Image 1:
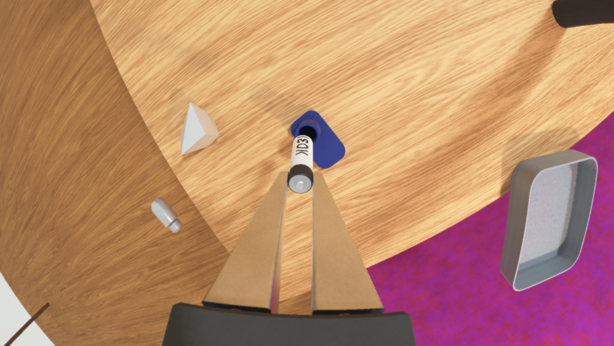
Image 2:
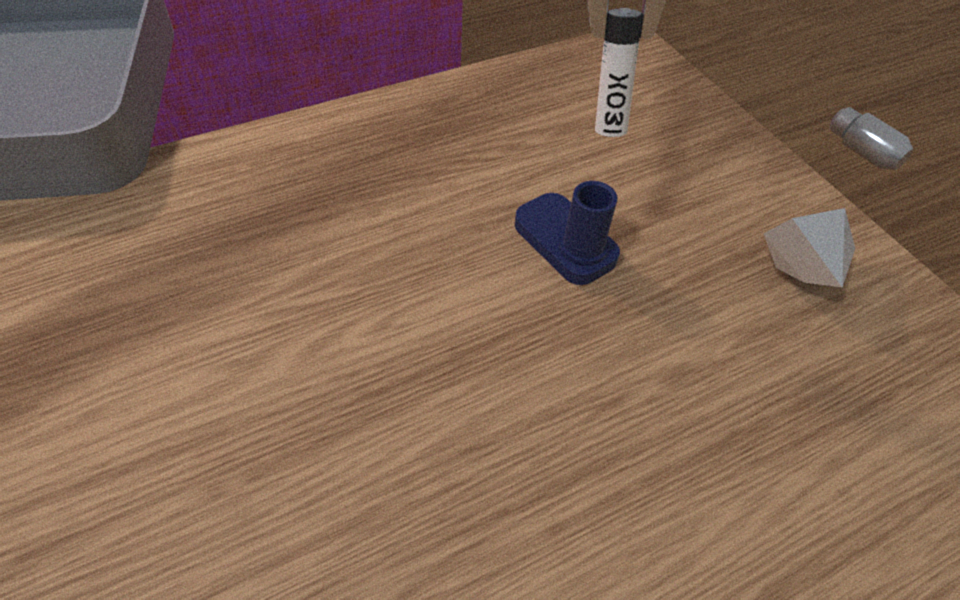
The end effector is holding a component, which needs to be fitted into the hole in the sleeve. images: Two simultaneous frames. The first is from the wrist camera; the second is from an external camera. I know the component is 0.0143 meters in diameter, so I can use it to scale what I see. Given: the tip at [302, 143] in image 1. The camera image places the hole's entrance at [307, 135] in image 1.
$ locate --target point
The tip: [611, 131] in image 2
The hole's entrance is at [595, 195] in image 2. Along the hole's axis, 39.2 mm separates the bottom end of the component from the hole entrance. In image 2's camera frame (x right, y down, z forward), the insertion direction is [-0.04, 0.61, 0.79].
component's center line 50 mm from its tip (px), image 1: [300, 184]
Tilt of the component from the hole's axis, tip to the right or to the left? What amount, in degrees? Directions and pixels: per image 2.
right, 7°
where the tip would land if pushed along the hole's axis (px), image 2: [595, 195]
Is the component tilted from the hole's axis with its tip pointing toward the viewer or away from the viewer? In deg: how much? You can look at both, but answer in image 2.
toward, 15°
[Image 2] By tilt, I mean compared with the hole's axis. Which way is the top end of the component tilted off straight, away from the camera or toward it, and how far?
Away from the camera, 15 degrees
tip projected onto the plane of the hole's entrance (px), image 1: [307, 135]
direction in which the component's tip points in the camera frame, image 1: [0.02, -0.55, 0.83]
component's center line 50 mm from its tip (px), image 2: [624, 12]
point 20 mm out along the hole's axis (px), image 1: [305, 139]
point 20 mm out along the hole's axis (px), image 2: [603, 163]
